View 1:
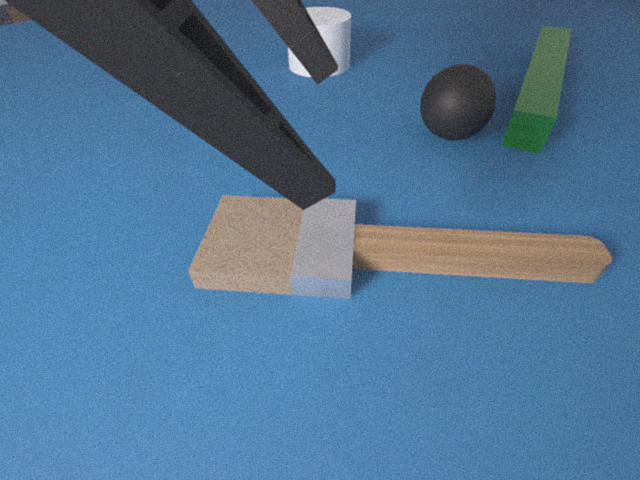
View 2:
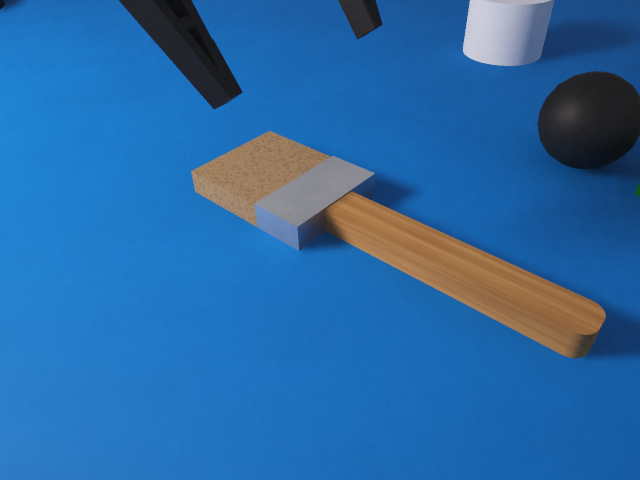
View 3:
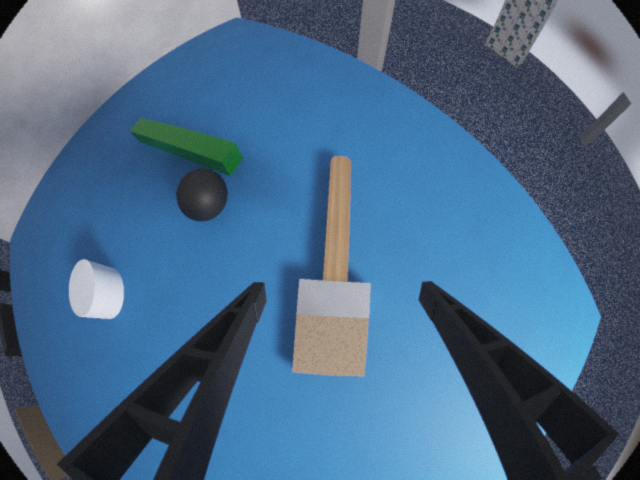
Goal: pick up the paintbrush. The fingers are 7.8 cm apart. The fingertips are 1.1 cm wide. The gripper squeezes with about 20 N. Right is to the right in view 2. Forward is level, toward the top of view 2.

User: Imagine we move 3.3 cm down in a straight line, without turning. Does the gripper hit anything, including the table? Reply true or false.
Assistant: false
